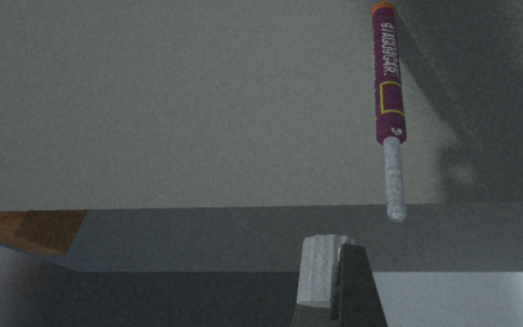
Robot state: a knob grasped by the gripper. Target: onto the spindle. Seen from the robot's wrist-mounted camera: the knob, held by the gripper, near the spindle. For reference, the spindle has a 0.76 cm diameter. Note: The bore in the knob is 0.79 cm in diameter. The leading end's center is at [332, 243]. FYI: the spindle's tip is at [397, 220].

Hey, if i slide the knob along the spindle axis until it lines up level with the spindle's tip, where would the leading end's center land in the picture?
[334, 209]
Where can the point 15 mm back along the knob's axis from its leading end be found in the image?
[329, 287]
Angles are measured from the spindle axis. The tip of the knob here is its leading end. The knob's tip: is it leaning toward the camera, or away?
toward
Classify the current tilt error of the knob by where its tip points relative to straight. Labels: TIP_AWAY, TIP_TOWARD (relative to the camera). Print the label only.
TIP_TOWARD
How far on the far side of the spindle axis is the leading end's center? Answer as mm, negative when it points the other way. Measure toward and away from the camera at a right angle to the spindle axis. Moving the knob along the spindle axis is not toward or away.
-11
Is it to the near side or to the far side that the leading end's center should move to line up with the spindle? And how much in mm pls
11 mm to the far side
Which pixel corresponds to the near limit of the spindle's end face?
[397, 218]
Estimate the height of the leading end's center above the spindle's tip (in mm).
13
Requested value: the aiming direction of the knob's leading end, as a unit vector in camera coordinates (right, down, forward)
[0.04, -0.86, 0.51]
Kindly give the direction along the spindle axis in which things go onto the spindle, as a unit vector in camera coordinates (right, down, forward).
[0.02, -0.83, 0.55]
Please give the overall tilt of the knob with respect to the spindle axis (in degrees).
3.4
